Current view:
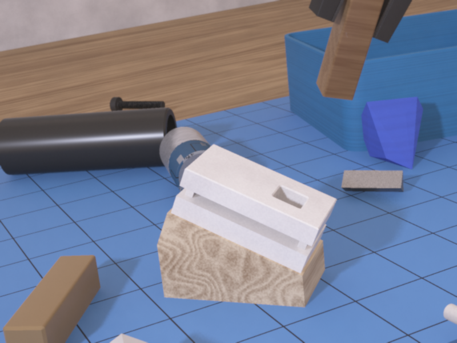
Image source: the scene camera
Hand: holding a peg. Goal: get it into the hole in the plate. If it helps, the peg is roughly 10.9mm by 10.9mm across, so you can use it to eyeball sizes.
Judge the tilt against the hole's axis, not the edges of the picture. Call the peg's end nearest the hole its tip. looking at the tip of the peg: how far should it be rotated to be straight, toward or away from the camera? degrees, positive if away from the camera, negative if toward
-6°
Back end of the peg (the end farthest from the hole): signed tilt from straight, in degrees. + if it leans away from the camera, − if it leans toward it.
-6°
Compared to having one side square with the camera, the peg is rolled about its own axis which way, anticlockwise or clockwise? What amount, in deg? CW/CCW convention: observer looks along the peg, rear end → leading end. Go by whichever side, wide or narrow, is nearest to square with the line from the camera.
21° anticlockwise
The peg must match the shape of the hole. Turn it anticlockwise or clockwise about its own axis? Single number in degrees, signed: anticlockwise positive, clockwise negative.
-29
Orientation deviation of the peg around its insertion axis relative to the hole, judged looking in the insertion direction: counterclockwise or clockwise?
counterclockwise
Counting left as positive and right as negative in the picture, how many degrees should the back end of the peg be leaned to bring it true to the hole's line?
-4°
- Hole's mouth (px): [290, 196]
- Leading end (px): [334, 91]
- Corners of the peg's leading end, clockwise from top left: [315, 82], [345, 85], [353, 100], [323, 96]
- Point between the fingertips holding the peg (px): [348, 25]
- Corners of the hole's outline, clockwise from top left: [280, 185], [308, 197], [300, 208], [272, 195]
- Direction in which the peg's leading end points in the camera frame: [-0.20, 0.84, 0.51]
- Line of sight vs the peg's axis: 67°
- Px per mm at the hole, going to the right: 2.8
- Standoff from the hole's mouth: 42.6 mm
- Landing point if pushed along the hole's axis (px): [293, 195]
